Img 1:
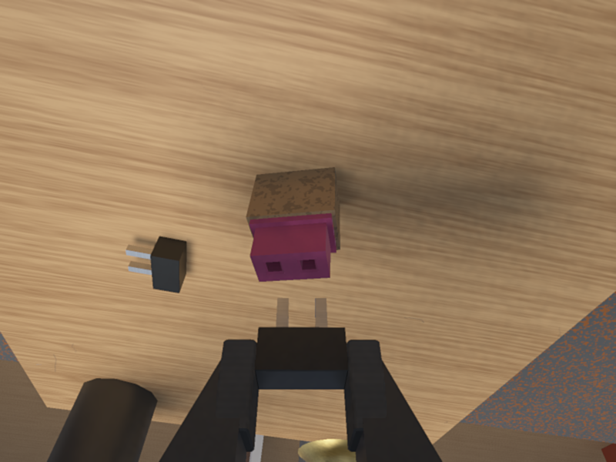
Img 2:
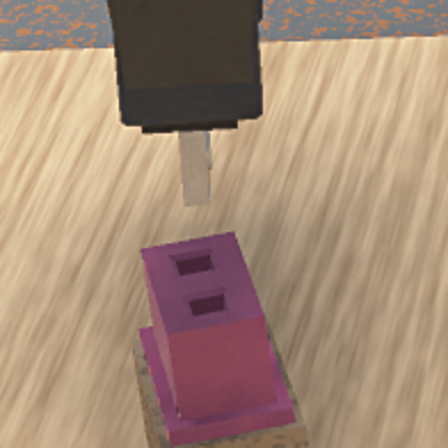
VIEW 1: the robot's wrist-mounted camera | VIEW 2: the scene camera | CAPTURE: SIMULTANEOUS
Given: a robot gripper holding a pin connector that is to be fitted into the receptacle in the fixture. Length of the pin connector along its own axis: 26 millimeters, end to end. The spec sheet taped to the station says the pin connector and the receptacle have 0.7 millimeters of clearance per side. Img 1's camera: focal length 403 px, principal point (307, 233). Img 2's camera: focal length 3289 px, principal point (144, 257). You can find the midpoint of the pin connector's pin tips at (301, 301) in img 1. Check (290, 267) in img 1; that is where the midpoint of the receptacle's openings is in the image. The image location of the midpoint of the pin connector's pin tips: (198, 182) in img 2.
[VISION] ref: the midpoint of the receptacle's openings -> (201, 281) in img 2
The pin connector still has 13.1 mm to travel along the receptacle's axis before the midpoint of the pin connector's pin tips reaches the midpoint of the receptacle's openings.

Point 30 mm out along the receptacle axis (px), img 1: (282, 345)
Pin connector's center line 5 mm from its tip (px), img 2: (195, 149)
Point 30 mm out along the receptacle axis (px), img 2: (173, 89)
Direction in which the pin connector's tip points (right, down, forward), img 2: [0.08, 0.90, 0.43]
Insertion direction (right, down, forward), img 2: [0.14, 0.87, 0.47]
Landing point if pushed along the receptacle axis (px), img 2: (209, 264)
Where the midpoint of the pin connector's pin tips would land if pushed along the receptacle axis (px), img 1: (304, 270)
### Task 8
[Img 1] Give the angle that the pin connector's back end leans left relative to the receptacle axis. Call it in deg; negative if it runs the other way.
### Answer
-4
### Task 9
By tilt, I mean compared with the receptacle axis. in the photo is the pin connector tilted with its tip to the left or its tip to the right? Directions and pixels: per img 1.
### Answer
left
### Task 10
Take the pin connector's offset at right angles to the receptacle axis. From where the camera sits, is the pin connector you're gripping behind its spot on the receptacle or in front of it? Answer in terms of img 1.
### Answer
Behind
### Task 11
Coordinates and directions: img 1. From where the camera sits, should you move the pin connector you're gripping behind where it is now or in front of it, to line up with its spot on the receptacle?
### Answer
In front
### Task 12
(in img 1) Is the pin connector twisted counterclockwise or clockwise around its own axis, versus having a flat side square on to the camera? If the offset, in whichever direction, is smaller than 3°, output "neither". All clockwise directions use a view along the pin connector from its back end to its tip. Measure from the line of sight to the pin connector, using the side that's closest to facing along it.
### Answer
neither
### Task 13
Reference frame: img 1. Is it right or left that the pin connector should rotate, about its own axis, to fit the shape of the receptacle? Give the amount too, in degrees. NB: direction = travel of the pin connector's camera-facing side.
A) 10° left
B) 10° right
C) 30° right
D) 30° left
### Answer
A
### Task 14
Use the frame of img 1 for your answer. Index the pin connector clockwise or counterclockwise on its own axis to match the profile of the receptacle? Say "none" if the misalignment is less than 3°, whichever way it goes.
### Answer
Counterclockwise
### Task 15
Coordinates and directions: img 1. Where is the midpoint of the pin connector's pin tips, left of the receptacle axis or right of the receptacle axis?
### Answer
Right
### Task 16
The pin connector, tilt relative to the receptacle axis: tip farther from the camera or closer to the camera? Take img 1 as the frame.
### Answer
Closer
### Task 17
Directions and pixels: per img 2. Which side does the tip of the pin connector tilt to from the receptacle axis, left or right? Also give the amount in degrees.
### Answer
Left, 4°
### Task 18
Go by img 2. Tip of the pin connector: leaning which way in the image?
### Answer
Left
